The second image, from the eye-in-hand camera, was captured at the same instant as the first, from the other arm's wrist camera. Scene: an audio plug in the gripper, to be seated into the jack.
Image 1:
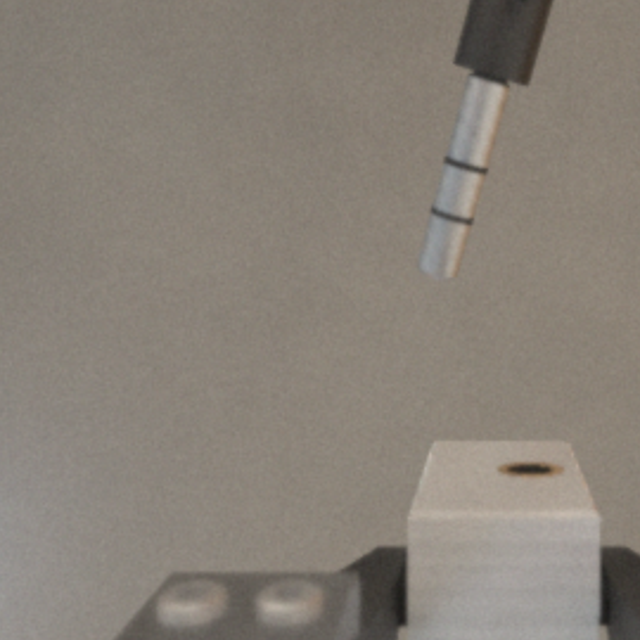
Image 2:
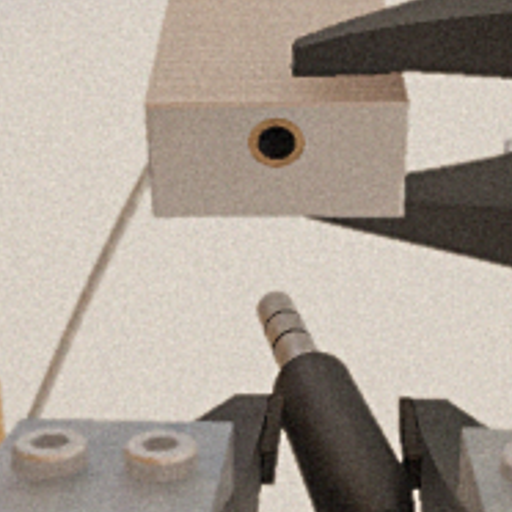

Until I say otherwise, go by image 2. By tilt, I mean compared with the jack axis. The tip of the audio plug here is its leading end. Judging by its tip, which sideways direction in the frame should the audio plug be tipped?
Right
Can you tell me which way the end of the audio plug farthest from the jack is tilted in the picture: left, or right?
Right
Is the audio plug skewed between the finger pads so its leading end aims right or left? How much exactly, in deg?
13° left
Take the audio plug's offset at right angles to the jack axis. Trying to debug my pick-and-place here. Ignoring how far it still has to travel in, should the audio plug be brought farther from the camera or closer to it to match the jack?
Closer
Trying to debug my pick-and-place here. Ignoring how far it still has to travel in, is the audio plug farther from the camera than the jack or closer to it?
Farther
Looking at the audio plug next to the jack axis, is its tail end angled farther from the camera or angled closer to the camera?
Closer
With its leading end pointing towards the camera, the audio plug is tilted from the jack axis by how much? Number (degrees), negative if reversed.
-16
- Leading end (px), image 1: (435, 276)
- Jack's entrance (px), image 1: (530, 469)
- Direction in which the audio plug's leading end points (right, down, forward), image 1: [-0.28, 0.94, 0.22]
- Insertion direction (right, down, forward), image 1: [-0.01, 1.00, 0.05]
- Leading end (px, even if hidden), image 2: (274, 307)
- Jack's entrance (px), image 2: (276, 142)
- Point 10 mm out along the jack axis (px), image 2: (276, 171)
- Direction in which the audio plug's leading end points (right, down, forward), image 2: [-0.23, -0.24, 0.94]
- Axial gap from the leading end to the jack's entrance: 28.6 mm
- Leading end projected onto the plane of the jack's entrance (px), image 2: (274, 211)
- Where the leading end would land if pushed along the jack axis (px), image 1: (434, 468)
